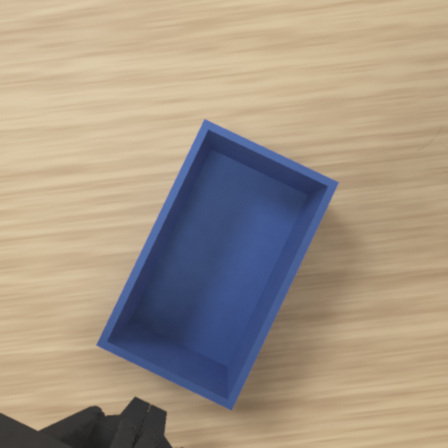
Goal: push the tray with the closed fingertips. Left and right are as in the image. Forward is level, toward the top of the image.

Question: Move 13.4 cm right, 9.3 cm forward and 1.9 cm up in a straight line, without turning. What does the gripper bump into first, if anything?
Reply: The tray
